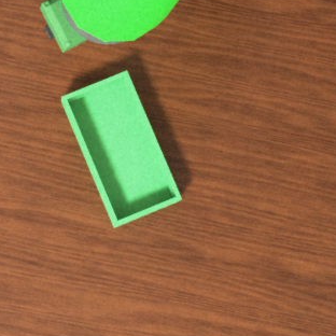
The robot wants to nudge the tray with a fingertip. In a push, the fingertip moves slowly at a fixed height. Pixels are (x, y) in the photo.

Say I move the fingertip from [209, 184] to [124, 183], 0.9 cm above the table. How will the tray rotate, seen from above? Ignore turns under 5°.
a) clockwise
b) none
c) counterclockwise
a

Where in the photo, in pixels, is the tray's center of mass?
[120, 150]

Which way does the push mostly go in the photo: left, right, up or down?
left
